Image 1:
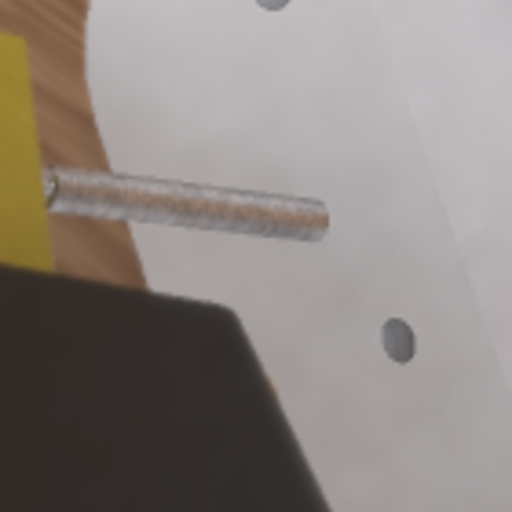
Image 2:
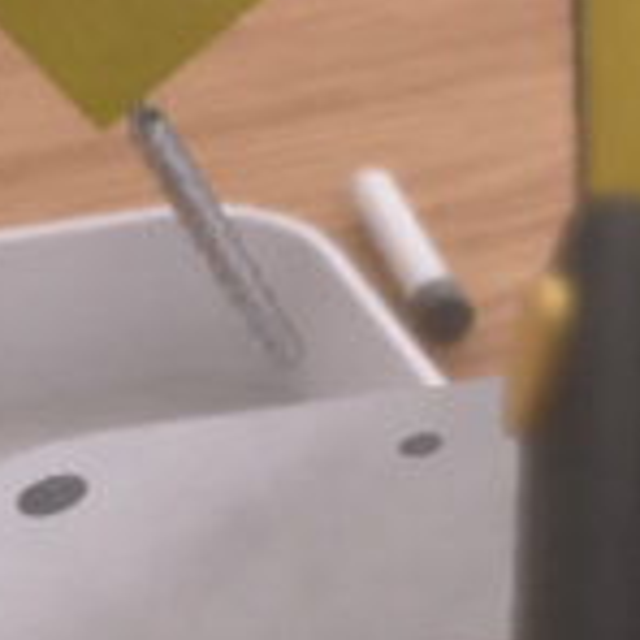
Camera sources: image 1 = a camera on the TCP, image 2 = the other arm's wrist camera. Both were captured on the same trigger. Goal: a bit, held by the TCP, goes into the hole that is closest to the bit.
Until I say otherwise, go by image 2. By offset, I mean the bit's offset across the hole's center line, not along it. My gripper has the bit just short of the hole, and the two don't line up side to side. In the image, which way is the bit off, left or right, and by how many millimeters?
Left, 7.9 mm
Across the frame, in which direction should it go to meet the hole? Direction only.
right
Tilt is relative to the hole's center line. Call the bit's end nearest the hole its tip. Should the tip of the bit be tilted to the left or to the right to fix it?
The tip should be tilted to the left.
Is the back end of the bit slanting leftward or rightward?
It slants leftward.
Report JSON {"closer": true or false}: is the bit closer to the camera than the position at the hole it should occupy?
{"closer": false}
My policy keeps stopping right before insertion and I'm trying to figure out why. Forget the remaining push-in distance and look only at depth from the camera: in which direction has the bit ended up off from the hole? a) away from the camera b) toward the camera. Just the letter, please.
a
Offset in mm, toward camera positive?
-5.3 mm
